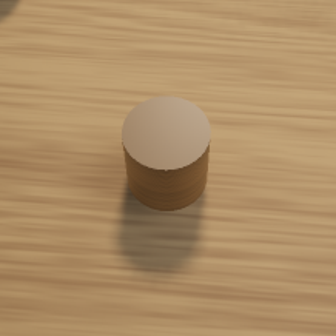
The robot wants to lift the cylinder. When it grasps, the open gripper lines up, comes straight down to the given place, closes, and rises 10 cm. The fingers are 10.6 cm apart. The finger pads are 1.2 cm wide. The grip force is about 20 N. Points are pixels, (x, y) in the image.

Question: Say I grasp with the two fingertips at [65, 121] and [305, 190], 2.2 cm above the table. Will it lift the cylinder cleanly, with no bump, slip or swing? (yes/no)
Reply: yes
